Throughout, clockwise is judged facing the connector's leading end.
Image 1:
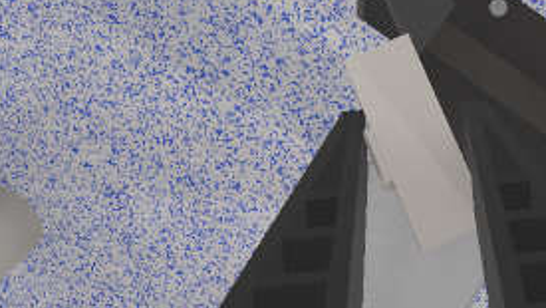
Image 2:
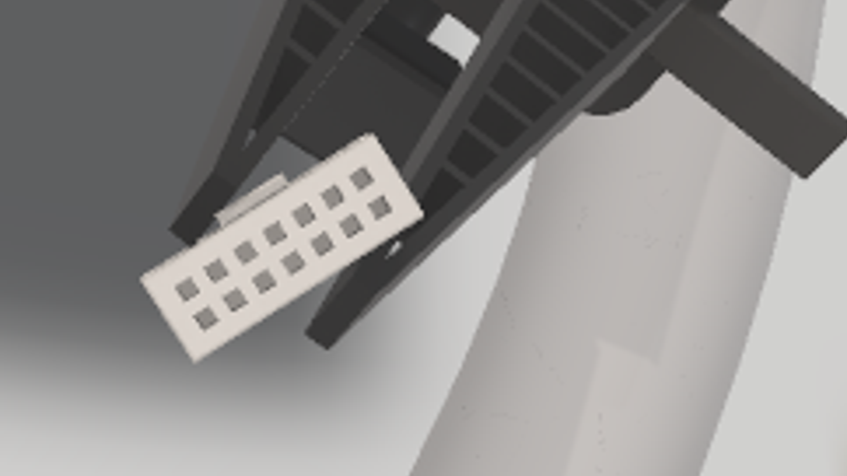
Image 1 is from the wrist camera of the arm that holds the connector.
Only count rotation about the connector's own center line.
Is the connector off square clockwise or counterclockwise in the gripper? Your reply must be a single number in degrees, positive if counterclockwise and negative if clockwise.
-20
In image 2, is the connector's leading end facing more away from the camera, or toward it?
toward
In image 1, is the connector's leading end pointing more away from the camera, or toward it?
away
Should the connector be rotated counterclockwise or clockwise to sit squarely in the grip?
counterclockwise
